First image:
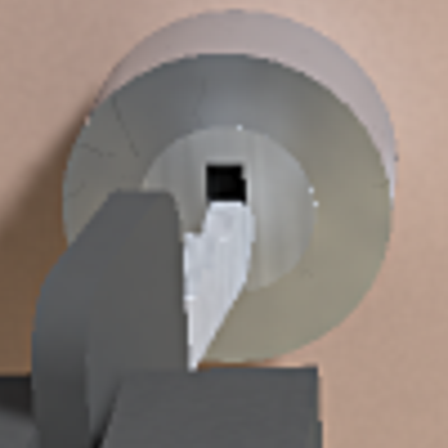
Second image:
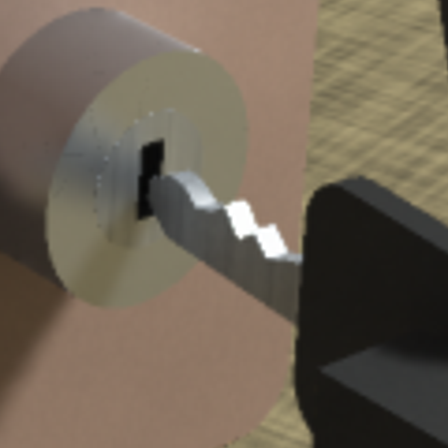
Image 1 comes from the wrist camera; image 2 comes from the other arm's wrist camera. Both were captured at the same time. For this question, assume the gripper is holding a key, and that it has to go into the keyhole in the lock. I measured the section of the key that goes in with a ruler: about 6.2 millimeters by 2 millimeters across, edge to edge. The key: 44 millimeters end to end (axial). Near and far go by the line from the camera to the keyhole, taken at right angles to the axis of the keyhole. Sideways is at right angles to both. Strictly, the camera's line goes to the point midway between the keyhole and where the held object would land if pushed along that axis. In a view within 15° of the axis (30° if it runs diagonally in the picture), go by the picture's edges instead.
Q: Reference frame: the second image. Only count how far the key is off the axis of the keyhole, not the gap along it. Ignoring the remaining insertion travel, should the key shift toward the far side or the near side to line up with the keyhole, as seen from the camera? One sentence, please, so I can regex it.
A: It should shift toward the near side.
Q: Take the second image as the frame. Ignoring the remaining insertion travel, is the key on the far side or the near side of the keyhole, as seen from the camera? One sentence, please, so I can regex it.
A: It is on the far side.
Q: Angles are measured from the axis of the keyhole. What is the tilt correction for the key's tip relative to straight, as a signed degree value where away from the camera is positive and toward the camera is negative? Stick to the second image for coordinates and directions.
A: -6.0°
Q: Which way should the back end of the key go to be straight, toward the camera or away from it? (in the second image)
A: Away from the camera, by 6.0°.
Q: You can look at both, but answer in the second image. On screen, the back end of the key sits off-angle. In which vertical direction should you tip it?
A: Up
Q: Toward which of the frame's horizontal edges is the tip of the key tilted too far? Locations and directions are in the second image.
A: Toward the top edge
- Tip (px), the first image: [238, 222]
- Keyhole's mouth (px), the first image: [227, 210]
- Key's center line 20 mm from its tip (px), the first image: [172, 329]
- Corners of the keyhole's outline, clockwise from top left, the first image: [205, 163], [244, 162], [249, 257], [210, 258]
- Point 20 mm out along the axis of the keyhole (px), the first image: [197, 320]
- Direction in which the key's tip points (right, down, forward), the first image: [0.10, -0.32, 0.94]
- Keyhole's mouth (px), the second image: [150, 179]
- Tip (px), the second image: [158, 187]
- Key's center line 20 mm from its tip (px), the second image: [300, 282]
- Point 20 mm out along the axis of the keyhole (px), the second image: [313, 270]
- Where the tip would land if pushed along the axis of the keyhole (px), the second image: [155, 186]
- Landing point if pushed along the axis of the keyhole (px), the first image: [238, 221]
